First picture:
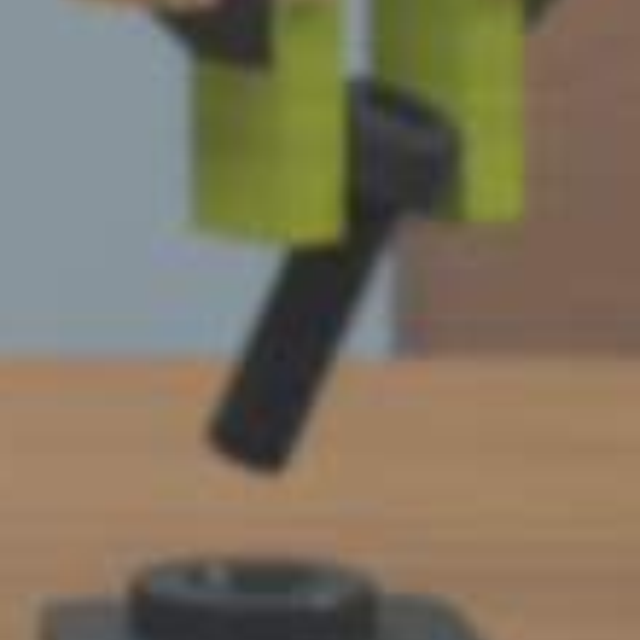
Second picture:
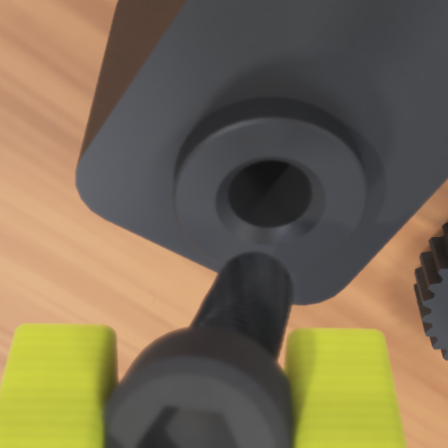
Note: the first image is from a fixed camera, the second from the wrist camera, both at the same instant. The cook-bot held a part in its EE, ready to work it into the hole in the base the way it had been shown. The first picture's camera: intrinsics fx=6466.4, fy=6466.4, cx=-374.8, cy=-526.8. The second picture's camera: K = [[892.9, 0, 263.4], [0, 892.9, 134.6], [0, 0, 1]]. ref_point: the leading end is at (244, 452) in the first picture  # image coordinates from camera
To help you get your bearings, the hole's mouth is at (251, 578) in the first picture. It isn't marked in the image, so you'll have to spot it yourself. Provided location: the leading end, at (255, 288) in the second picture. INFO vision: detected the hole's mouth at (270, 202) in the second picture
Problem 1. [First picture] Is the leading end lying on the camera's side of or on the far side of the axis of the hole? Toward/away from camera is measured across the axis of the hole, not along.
far side

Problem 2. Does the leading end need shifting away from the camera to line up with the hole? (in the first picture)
no

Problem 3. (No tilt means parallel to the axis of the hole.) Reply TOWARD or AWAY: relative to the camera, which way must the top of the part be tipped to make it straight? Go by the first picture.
AWAY

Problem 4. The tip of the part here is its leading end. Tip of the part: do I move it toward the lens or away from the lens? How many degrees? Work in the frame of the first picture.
Toward the lens, 13°

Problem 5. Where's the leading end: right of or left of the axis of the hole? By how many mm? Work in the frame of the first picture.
left, 1 mm

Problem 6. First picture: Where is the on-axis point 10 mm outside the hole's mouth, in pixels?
(251, 484)

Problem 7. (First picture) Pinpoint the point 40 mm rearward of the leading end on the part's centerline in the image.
(392, 126)

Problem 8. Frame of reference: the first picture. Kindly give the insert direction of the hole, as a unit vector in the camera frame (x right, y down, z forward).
[0.00, 1.00, 0.03]

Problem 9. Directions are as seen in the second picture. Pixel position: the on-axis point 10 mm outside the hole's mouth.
(274, 251)

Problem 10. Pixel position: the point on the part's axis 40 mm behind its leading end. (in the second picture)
(195, 442)

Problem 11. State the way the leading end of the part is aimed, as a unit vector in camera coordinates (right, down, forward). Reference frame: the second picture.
[0.11, -0.14, 0.98]

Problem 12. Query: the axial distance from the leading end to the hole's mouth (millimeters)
13 mm

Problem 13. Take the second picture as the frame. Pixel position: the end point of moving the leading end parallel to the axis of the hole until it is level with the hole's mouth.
(252, 225)

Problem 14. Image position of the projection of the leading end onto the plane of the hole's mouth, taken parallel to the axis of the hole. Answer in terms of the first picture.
(244, 569)

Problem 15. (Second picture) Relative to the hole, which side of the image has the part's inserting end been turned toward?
Right

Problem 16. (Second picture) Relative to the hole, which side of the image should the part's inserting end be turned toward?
Left
